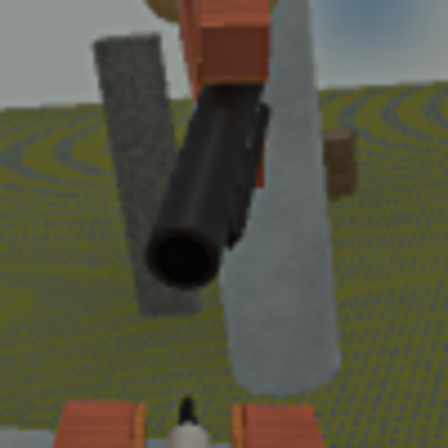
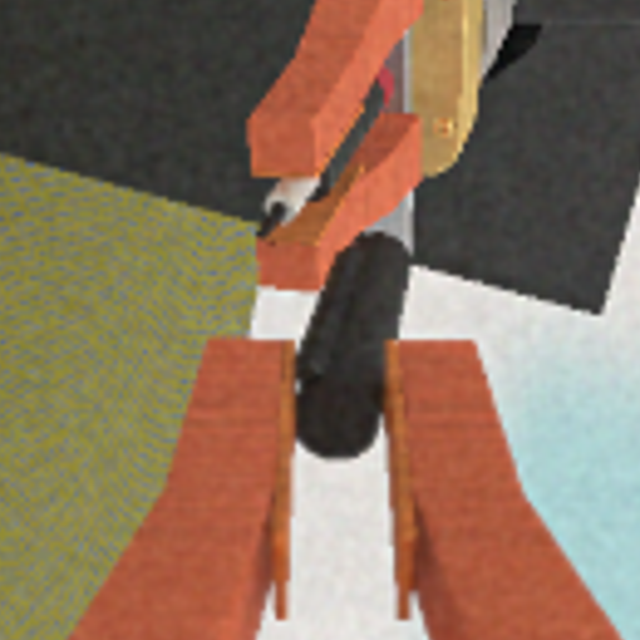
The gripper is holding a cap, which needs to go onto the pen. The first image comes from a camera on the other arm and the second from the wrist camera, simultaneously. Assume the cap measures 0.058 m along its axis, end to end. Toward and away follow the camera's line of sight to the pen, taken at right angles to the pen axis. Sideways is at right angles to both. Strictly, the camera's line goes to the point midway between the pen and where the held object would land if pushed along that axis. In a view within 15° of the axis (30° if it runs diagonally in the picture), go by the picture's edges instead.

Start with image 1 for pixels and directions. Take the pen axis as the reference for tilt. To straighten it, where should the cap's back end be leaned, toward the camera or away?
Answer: It should be leaned away from the camera.
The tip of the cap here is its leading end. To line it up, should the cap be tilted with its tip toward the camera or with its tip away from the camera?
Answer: Tilt it 8° with its tip toward the camera.
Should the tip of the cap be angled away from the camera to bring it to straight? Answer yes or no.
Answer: no
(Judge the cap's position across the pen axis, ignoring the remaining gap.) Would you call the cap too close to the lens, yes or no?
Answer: Yes
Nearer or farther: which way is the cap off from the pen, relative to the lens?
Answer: Nearer
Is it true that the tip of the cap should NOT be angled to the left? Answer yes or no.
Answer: yes
